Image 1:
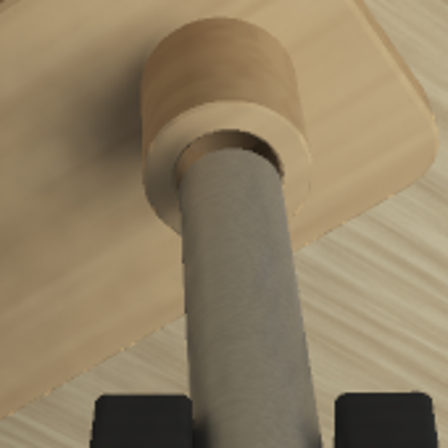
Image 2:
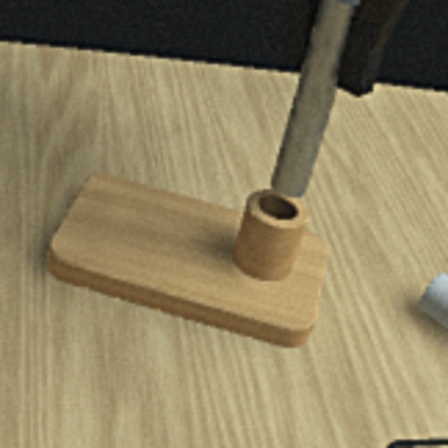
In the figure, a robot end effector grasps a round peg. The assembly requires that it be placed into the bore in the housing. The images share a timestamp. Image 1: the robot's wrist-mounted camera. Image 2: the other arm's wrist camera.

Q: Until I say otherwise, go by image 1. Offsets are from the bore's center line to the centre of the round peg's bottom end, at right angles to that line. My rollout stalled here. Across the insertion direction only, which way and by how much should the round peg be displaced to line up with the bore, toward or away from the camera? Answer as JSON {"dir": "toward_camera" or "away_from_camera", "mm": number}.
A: {"dir": "away_from_camera", "mm": 2.2}
